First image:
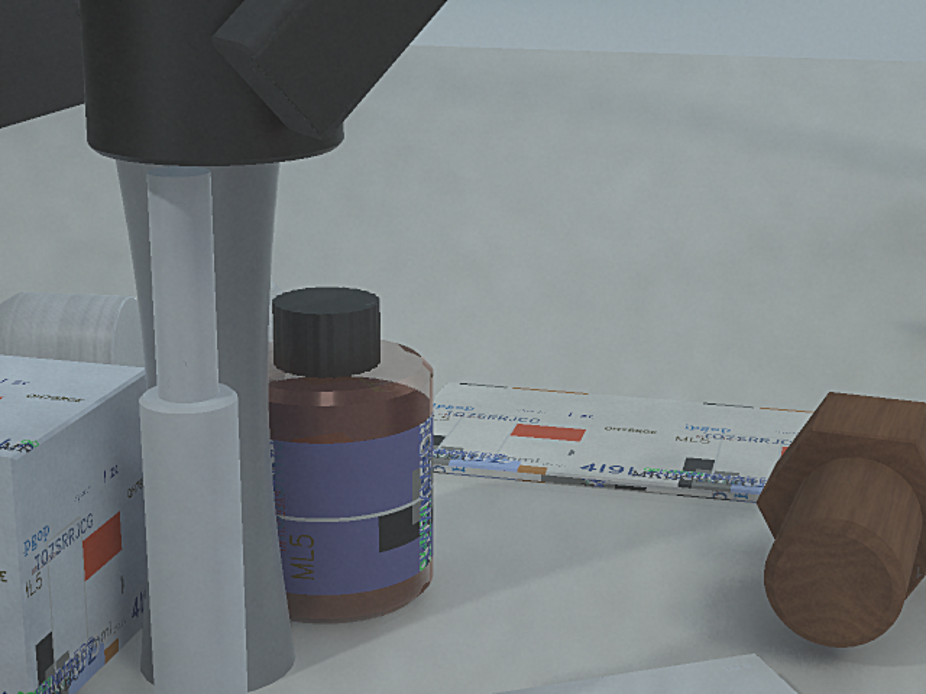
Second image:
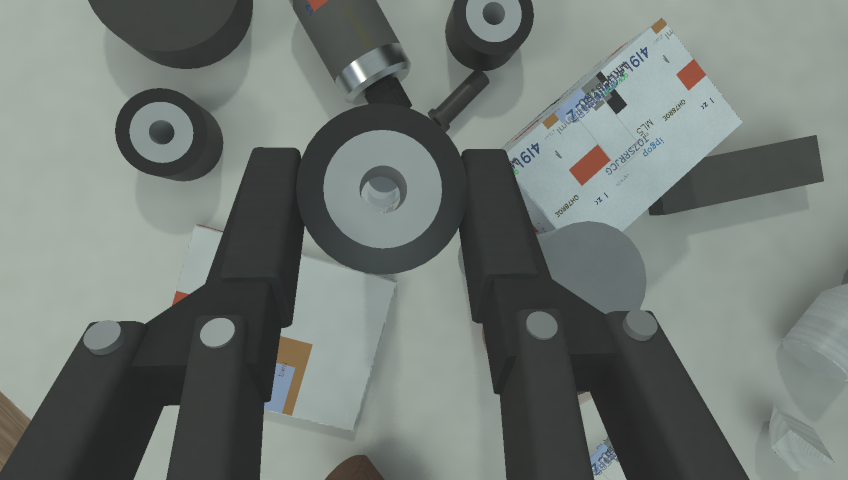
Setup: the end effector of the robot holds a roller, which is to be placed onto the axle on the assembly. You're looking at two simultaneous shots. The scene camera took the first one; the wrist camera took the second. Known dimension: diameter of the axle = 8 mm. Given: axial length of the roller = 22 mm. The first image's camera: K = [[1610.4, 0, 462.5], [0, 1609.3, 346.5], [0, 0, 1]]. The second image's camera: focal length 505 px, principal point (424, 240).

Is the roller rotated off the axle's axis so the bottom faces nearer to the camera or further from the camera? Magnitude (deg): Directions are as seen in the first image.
0°
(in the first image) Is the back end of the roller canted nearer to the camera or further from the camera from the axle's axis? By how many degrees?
0°
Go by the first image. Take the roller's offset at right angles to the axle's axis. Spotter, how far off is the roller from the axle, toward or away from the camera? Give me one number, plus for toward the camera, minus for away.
-1.3 mm
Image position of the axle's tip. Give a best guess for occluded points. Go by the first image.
(178, 171)
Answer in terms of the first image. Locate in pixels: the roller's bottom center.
(217, 145)
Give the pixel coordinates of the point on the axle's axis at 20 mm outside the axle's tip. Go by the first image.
(171, 11)
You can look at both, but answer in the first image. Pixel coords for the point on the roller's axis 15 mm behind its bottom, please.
(212, 25)
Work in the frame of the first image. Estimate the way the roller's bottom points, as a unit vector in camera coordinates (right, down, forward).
[-0.01, 0.96, 0.28]
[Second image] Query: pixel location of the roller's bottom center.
(380, 196)
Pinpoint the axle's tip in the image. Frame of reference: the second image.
(384, 175)
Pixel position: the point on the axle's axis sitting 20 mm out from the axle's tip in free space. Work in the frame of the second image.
(387, 165)
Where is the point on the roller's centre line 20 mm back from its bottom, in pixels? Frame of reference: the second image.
(383, 189)
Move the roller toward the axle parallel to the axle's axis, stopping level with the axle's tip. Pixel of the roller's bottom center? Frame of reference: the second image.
(380, 196)
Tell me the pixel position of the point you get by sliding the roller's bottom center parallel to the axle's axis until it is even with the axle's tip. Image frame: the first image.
(218, 168)
